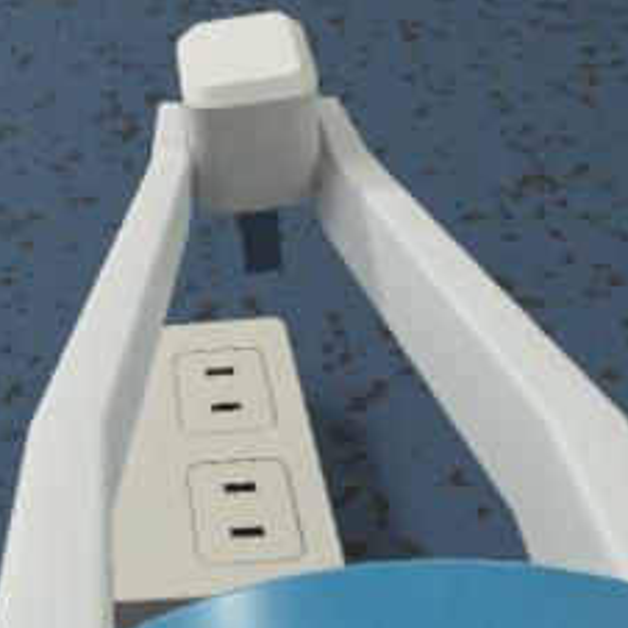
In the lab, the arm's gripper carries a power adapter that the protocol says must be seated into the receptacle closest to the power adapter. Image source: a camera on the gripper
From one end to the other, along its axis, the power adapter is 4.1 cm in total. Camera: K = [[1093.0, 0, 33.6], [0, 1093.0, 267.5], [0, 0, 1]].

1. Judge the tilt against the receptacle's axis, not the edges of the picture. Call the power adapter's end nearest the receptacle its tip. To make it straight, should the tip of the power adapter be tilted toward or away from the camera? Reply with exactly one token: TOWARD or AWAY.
TOWARD

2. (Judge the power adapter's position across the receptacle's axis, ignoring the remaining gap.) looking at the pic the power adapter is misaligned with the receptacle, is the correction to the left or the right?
to the left

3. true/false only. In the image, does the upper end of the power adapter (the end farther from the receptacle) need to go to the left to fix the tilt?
false

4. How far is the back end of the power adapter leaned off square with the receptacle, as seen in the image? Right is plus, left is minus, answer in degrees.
-4.1°

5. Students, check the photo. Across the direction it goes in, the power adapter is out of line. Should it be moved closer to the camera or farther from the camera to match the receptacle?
Farther

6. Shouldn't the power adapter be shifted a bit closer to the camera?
No
